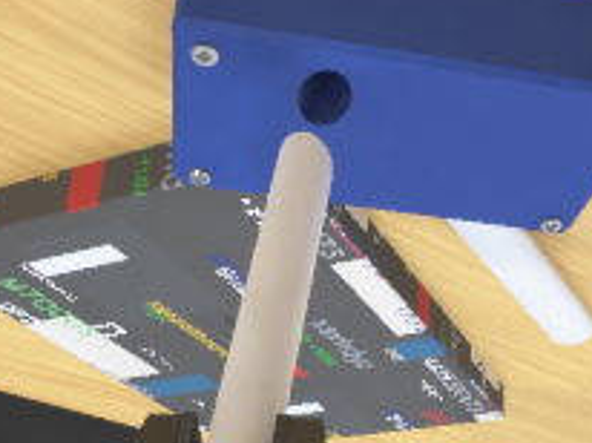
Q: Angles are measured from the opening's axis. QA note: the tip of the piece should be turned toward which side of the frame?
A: Left

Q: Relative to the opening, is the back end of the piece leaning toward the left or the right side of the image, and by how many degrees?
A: Toward the left side, 5 degrees

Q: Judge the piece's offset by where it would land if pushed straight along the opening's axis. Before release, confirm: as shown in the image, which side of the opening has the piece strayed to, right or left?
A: Left

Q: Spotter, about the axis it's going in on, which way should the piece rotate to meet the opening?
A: Clockwise

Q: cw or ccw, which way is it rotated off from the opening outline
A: ccw

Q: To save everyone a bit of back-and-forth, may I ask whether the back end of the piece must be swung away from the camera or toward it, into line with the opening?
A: Away

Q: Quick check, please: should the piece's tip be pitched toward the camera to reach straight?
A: Yes

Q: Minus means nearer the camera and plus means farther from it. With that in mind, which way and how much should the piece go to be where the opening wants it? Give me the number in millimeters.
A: +3 mm
